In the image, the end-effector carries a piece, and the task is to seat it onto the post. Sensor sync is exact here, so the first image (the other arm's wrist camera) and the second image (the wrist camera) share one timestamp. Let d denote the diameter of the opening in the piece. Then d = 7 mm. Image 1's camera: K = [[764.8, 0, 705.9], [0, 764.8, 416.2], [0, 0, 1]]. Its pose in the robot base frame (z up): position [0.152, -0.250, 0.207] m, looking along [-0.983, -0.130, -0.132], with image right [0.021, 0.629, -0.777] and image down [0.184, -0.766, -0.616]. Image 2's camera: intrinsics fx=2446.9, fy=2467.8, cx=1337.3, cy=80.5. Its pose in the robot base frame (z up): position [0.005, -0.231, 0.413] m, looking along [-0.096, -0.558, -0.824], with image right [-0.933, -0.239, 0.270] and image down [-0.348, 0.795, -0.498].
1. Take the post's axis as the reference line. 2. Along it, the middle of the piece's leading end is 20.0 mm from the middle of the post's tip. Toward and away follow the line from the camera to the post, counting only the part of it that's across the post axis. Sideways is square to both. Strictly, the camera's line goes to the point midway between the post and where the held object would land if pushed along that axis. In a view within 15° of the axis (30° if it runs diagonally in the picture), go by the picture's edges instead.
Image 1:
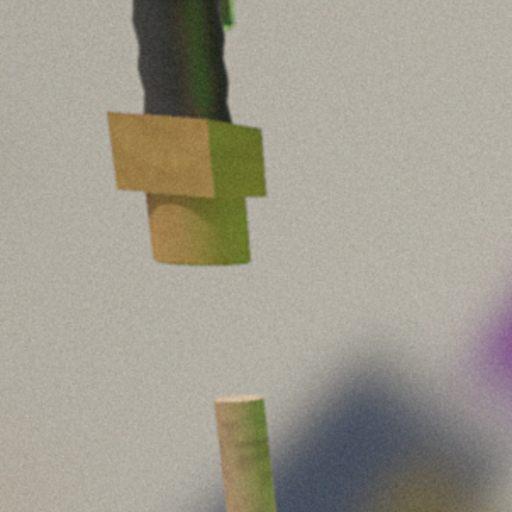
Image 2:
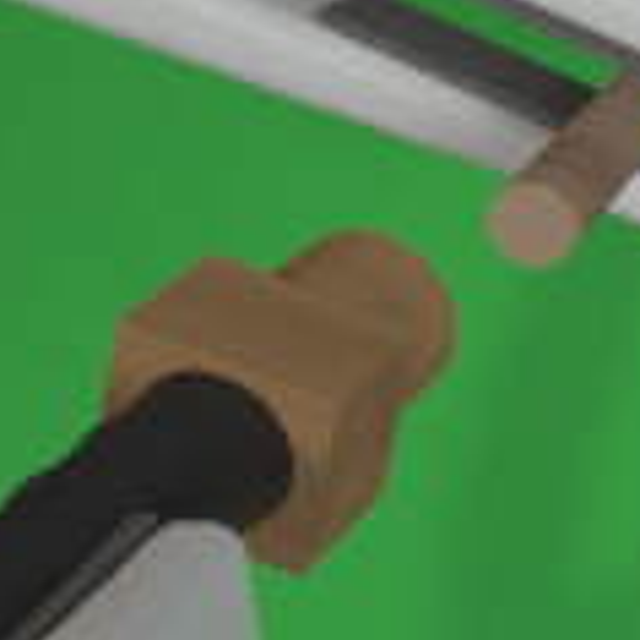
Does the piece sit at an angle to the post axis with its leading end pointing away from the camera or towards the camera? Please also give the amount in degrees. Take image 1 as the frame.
away, 7 degrees

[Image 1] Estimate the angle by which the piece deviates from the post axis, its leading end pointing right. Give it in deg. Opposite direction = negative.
-1

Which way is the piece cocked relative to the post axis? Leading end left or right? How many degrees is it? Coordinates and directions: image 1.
left, 1 degree

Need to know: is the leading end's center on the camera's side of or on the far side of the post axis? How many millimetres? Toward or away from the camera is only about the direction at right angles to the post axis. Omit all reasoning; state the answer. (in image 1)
camera's side, 3.0 mm

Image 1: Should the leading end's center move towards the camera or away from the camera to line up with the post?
away
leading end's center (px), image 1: (203, 261)
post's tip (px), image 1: (239, 398)
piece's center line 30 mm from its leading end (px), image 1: (179, 25)
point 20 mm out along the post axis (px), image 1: (223, 261)
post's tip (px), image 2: (533, 224)
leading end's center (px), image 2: (374, 311)
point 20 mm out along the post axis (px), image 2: (430, 338)
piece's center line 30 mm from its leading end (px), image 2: (86, 555)
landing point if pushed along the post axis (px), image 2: (483, 200)
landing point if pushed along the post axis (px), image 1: (220, 402)
